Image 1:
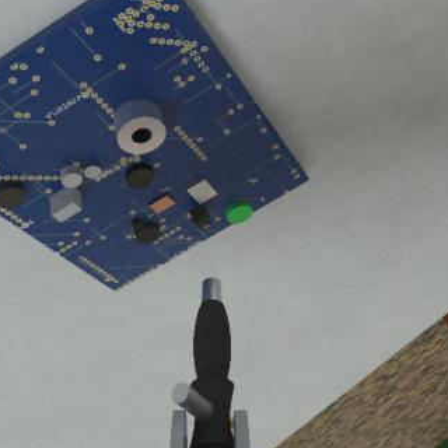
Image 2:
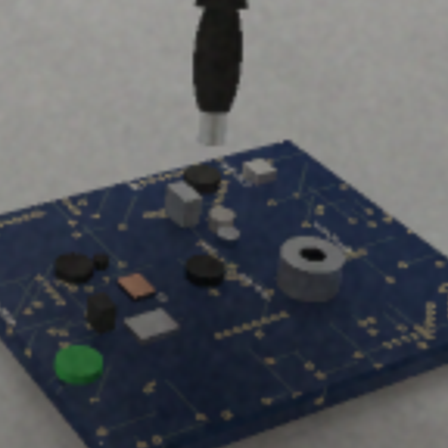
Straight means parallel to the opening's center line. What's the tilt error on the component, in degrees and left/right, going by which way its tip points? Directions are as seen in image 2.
4° right
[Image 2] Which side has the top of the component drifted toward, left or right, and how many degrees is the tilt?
Left, 4°
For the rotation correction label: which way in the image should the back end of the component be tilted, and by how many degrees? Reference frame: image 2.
Right, 4°
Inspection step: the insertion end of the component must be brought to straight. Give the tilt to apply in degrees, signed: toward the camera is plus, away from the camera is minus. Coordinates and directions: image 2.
-15°
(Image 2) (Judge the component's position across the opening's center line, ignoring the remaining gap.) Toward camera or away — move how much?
14 mm away from the camera.
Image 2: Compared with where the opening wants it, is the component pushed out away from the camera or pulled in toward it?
Pulled in
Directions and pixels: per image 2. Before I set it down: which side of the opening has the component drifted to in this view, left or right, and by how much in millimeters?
Left, 20 millimeters
